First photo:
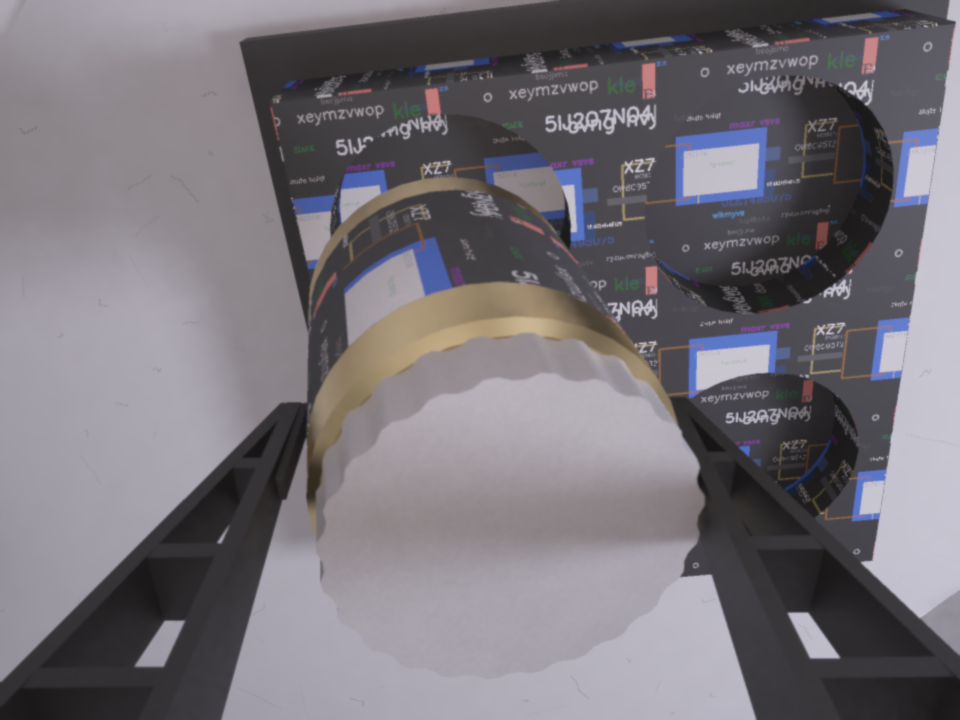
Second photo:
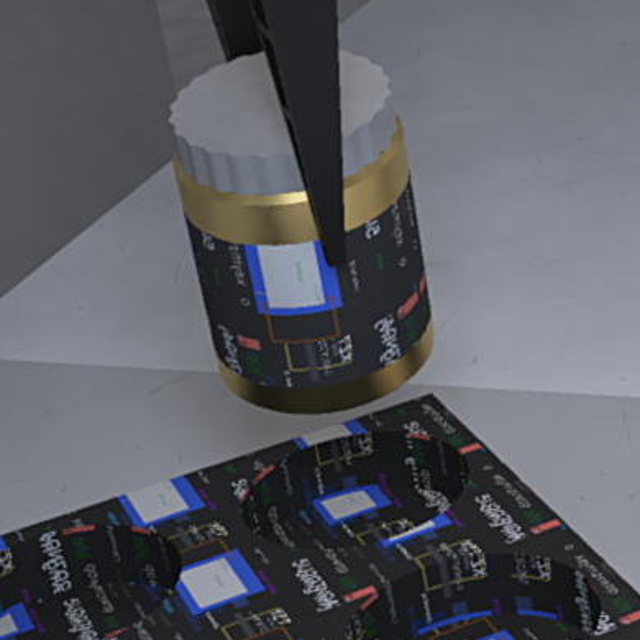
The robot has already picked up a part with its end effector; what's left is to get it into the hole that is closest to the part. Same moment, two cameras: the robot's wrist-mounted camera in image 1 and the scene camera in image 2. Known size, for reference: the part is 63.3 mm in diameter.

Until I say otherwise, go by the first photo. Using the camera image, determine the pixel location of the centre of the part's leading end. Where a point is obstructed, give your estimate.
(443, 303)
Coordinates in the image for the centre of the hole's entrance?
(450, 236)
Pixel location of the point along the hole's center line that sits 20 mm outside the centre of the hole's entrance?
(448, 263)
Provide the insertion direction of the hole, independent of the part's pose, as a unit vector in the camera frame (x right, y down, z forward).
[0.00, -0.48, 0.88]
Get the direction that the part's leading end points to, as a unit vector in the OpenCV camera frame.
[-0.17, -0.49, 0.86]
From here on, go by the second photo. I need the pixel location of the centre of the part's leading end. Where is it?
(328, 353)
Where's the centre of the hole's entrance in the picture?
(355, 487)
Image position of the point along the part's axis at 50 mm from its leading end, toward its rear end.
(300, 208)
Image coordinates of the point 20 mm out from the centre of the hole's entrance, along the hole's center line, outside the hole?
(343, 429)
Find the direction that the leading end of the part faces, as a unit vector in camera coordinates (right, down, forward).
[0.07, 0.81, 0.58]
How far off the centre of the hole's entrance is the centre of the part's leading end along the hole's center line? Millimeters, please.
45.5 mm
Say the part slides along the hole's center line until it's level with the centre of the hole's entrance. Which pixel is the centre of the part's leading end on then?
(354, 486)
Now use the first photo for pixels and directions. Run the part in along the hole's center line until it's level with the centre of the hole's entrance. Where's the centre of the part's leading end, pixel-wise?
(448, 236)
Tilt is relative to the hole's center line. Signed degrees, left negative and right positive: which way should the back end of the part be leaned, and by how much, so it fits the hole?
-10°
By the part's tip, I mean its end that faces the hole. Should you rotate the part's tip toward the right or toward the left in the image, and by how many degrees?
Toward the right, 10°
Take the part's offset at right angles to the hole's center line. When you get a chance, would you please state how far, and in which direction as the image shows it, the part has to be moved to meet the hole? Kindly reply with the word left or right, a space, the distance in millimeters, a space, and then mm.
right 0.6 mm
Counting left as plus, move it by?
-0.6 mm
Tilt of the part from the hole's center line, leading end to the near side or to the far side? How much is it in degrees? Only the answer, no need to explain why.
0°
